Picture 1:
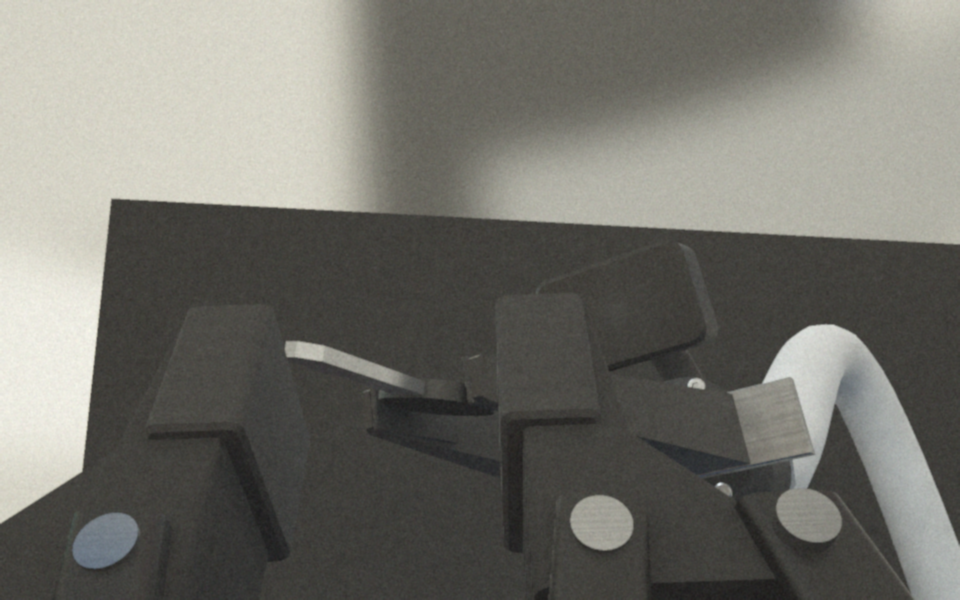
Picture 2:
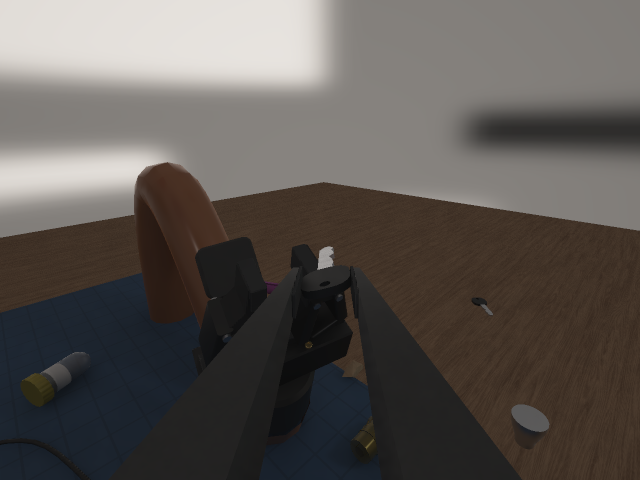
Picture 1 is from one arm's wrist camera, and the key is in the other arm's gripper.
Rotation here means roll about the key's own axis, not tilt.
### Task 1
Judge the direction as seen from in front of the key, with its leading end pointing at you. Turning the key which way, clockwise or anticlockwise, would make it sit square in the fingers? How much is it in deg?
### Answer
Anticlockwise, 14.7 degrees
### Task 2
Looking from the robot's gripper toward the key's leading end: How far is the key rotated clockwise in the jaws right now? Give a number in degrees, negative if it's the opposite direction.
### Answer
-14.7
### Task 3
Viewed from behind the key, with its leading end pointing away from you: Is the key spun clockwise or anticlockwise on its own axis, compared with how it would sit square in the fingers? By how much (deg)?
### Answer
Anticlockwise, 14.7 degrees
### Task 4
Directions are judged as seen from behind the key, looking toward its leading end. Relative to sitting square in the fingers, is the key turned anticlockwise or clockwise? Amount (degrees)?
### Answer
Anticlockwise, 14.7 degrees
